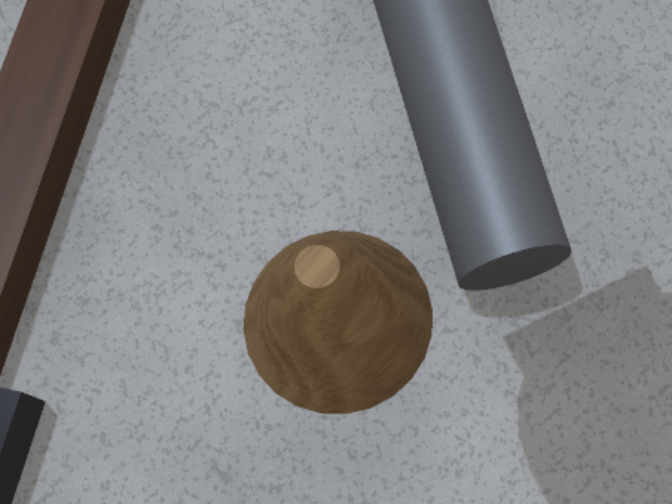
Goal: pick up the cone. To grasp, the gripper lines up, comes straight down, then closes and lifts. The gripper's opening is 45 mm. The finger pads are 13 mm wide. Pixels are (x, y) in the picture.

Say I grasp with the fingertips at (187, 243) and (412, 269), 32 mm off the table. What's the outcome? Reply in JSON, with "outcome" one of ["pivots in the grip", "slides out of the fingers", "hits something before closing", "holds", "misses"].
{"outcome": "holds"}
